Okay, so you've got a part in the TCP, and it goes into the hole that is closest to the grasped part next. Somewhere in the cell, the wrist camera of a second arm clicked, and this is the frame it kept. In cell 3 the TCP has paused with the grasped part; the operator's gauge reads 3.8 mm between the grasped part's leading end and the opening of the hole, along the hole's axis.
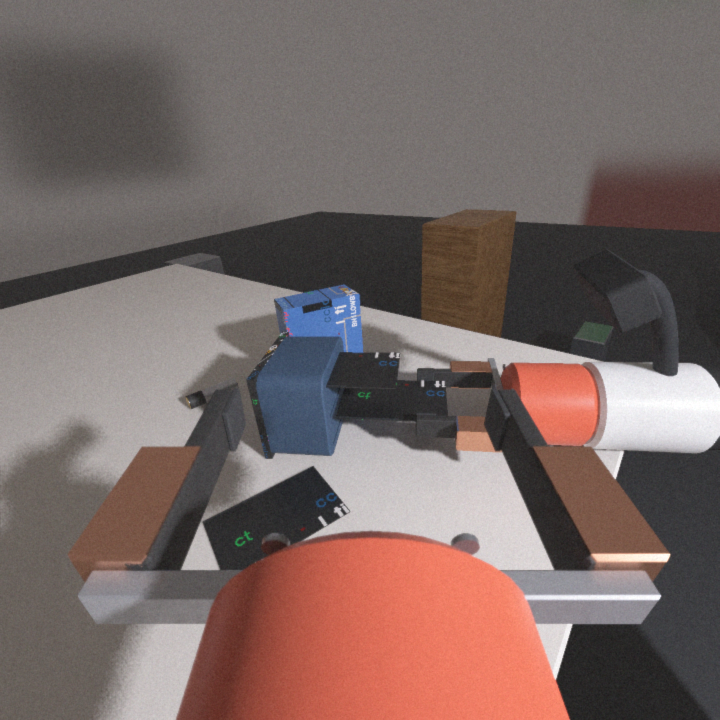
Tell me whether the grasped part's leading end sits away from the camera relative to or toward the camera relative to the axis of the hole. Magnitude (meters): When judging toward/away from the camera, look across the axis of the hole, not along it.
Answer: Hard to tell from this view: somewhere between 0.0080 m toward and 0.0090 m away. A closer look or another angle would help.
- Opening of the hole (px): x=336, y=396
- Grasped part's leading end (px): x=341, y=397
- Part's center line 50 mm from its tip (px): x=401, y=399
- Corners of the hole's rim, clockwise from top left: x=342, y=377, x=343, y=380, x=330, y=418, x=329, y=415
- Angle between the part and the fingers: 0°
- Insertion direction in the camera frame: [-0.99, -0.01, 0.16]
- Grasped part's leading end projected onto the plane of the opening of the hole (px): x=337, y=397
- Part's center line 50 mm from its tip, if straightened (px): x=401, y=399
